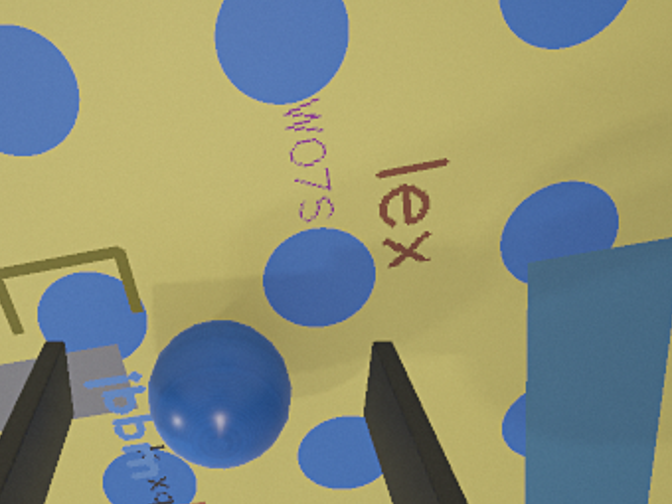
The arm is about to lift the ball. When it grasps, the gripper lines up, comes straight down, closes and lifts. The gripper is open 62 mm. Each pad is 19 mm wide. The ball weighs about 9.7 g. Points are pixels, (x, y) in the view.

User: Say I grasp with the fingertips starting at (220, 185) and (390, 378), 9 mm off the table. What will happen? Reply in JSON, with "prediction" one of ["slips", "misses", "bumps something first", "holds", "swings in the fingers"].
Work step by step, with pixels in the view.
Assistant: Way in: clear.
Between the pads: nothing. They close 4 mm to the side of it.
Answer: {"prediction": "misses"}
